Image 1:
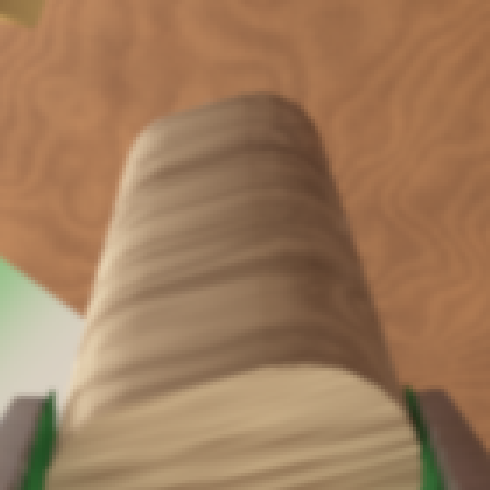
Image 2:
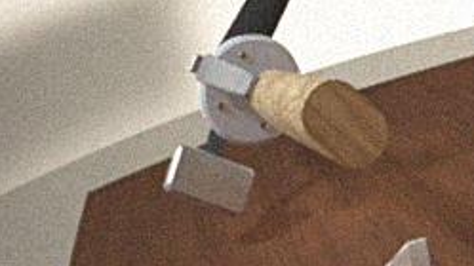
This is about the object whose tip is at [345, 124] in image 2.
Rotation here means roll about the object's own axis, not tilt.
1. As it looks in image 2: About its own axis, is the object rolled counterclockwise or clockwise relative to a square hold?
clockwise

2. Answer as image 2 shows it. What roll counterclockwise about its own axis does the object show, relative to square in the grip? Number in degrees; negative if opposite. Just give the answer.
-15

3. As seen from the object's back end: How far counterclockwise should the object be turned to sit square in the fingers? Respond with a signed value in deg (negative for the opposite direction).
-15
